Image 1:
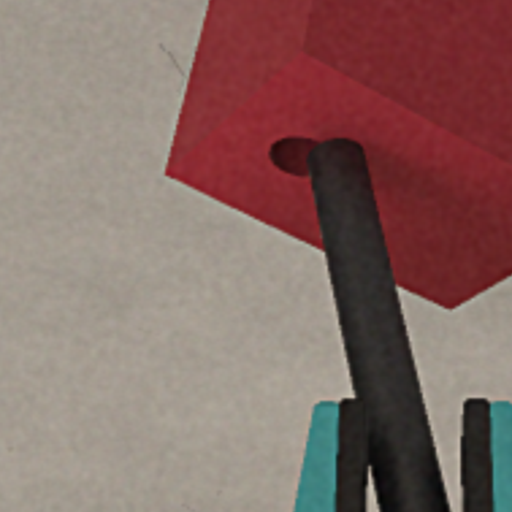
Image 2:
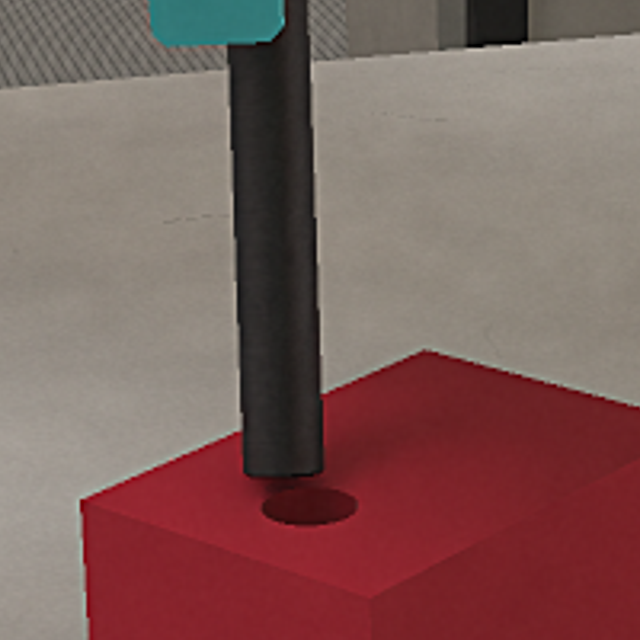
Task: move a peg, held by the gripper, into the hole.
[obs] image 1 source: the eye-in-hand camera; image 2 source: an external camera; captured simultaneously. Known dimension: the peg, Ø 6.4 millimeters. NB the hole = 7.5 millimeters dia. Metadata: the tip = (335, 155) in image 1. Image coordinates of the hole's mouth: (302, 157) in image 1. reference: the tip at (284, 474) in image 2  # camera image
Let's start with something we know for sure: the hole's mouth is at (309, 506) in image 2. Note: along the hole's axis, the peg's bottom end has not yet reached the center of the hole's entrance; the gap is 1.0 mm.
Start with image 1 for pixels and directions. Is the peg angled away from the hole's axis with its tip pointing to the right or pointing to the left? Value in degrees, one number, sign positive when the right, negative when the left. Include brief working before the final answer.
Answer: Tip at (335, 155)
30 mm back along its center line: (388, 396)
If it were straight, that would be at (295, 404)
The difference has a component of 90.1 px to the right
At about 10.51 px/mm, that's 90.1 / 10.51 = 8.6 mm
Its back end leans asin(8.6 / 30) = 17° that way, so its tip points to the left
Final answer: -17
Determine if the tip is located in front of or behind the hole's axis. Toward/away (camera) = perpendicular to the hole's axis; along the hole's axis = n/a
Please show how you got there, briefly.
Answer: Image 1: tip at (335, 155), hole at (302, 157)
Image 2: tip at (284, 474), hole at (309, 506)
Let g be the gap along the axis, d the offset away from image 1's camera, and s the offset to the right in image 1
s ≈ 3.5 mm
In image 1 it looks -0.9 mm out along the axis: 0.81 g + 0.58 d - 0.01 s = -0.9
In image 2 it looks -1.9 mm across the axis (right is positive): 0.97 d + 0.25 s = -1.9
Solving: g = 1.0 mm, d = -2.9 mm
Final answer: in front
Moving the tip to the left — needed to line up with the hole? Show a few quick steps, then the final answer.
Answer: Tip at (335, 155), hole at (302, 157)
Gap along the axis ≈ 1.0 mm
Pushed straight in, it lands at (336, 147)
Its miss has a component of 31.8 px to the right
Scale that way ≈ 9.16 px/mm
Offset = 31.8 / 9.16 = 3.5 mm
Final answer: yes
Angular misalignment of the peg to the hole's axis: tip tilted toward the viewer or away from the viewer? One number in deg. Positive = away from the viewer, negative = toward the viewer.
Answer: 5
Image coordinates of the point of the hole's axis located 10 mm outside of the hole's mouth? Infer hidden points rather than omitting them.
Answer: (288, 232)
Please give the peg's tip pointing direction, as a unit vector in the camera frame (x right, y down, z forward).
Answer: [-0.20, -0.70, 0.69]
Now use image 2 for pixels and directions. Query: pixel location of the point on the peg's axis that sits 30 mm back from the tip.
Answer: (270, 87)
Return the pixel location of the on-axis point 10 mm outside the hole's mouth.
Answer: (305, 384)
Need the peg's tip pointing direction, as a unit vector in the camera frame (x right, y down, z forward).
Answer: [0.03, 1.00, 0.06]
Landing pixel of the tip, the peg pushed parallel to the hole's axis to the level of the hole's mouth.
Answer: (284, 486)
